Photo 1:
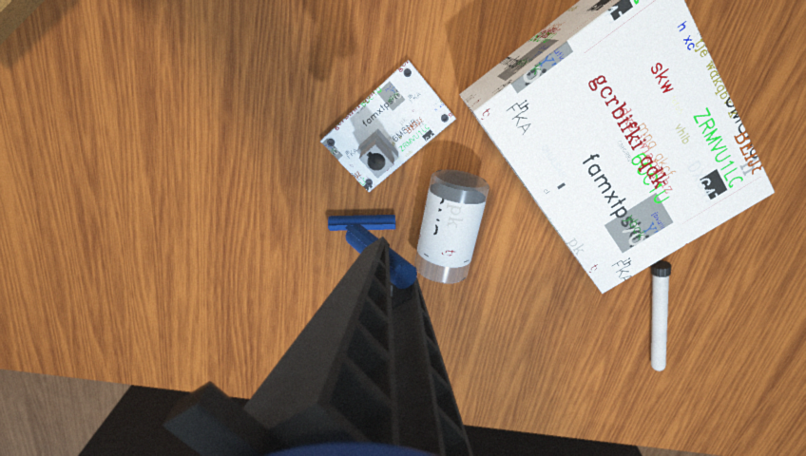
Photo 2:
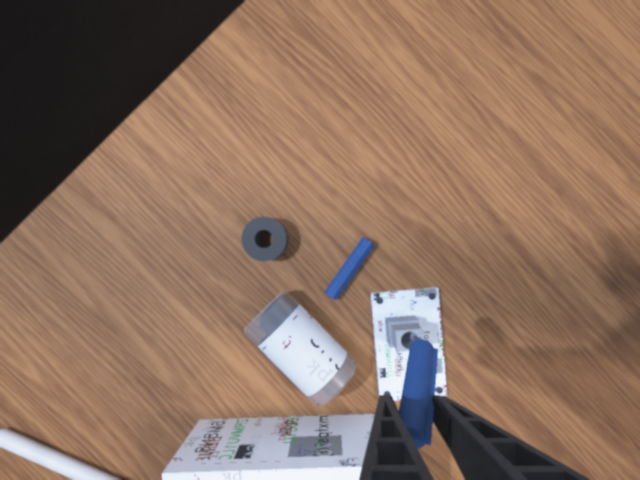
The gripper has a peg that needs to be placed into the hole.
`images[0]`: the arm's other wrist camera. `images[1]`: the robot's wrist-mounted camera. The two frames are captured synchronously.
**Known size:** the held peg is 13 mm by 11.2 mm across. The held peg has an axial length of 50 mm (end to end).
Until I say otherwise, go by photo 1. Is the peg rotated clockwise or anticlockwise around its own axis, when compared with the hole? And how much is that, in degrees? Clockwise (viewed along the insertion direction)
clockwise, 5 deg

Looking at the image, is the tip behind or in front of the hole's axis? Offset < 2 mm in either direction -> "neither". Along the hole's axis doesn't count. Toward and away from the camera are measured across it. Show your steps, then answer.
Photo 1: tip at (355, 234), hole at (376, 161)
Photo 2: tip at (422, 347), hole at (409, 340)
Let g be the gap along the axis, d the offset away from photo 1's camera, and s the offset to the right in photo 1
s ≈ -3.3 mm
In photo 1 it looks 37.4 mm out along the axis: 0.28 g + 0.96 d + 0.02 s = 37.4
In photo 2 it looks 6.0 mm out along the axis: 0.32 g - 0.95 d + 0.05 s = 6.0
Solving: g = 72.4 mm, d = 17.9 mm
Answer: behind

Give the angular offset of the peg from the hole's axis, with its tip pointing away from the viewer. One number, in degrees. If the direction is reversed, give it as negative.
+8

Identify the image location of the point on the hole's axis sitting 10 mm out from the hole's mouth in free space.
(375, 166)

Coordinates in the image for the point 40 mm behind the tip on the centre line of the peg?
(394, 267)

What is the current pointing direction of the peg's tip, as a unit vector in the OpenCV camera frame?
[-0.51, -0.35, 0.79]

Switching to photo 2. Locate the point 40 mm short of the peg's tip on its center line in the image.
(412, 417)

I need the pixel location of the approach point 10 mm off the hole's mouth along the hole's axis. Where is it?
(413, 344)

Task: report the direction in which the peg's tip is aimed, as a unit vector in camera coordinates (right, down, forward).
[0.29, -0.43, 0.85]

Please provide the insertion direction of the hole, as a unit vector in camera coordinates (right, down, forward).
[0.00, -0.02, 1.00]

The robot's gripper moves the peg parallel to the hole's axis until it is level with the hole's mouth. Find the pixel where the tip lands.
(395, 316)

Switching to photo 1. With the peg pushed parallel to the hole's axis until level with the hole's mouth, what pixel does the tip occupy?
(365, 187)
